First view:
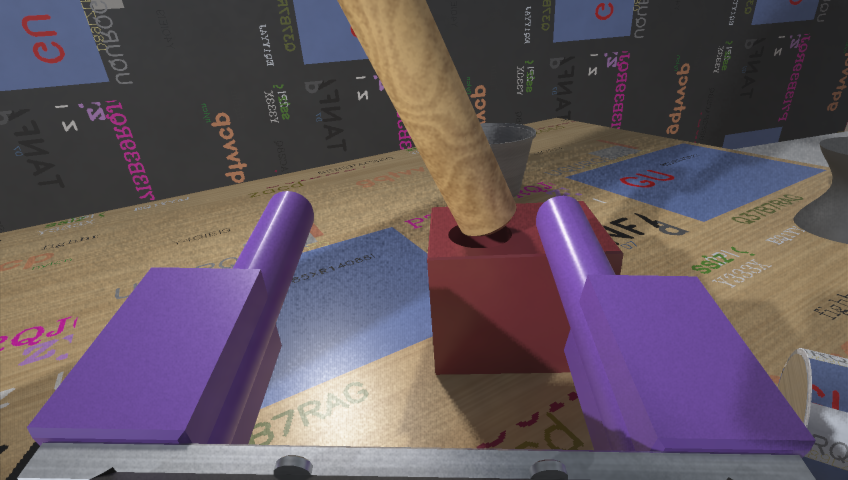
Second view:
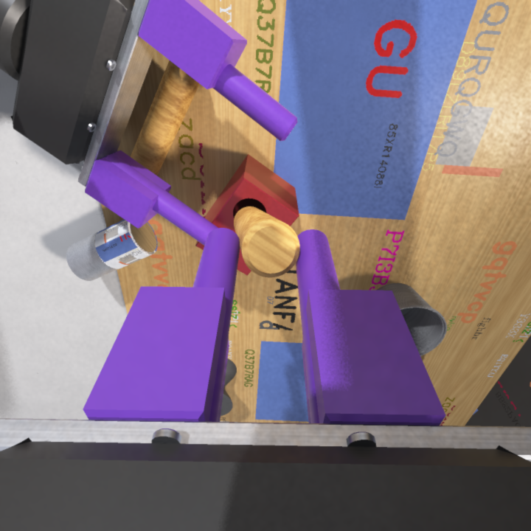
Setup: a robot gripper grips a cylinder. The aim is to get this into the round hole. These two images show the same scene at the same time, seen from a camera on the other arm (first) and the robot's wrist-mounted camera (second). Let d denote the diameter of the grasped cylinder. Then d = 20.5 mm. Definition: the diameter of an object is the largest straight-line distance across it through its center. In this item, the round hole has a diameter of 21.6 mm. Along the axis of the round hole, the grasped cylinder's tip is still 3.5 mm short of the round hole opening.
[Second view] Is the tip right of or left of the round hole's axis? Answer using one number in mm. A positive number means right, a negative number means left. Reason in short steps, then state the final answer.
Tip at (249, 222), round hole at (249, 213)
Gap along the axis ≈ 3.5 mm
Pushed straight in, it lands at (249, 220)
Its miss has a component of 0.9 px right
Scale that way ≈ 1.56 px/mm
Offset = 0.9 / 1.56 = 0.6 mm
So: 0.6
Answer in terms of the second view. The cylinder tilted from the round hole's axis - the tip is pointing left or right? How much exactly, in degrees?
left, 5°
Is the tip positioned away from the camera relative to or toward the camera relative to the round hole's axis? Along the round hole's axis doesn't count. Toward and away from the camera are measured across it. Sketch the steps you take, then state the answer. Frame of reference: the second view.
The second view: tip at (249, 222), round hole at (249, 213)
The first view: tip at (489, 220), round hole at (479, 233)
Let g be the gap along the axis, d the offset away from the second view's camera, and s the offset to the right in the second view
s ≈ 0.6 mm
In the second view it looks 5.5 mm out along the axis: 0.45 g + 0.89 d = 5.5
In the first view it looks 4.3 mm out along the axis: 0.9 g + 0.23 d + 0.37 s = 4.3
Solving: g = 3.4 mm, d = 4.5 mm
So: away
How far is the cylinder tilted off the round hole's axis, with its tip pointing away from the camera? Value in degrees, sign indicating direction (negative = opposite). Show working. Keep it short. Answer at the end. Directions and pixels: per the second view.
Tip at (249, 222)
50 mm back along its center line: (257, 232)
If it were straight, that would be at (244, 268)
The difference has a component of 32.9 px toward the camera
At about 1.67 px/mm, that's 32.9 / 1.67 = 19.7 mm
Its tail end leans asin(19.7 / 50) = 23° that way, so its tip points away from the camera
So: 23
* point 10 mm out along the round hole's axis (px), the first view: (479, 206)
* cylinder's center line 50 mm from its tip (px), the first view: (424, 86)
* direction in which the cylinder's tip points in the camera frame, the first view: [0.45, 0.75, 0.48]
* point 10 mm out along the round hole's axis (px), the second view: (248, 221)
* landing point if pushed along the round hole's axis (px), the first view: (489, 230)
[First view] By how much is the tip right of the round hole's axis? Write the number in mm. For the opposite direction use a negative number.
3.4
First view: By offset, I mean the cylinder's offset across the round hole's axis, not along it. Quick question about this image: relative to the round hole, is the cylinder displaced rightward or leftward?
It's displaced rightward.
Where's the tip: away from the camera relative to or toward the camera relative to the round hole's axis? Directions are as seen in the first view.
away
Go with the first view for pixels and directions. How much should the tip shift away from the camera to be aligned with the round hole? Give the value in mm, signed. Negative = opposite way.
-2.9
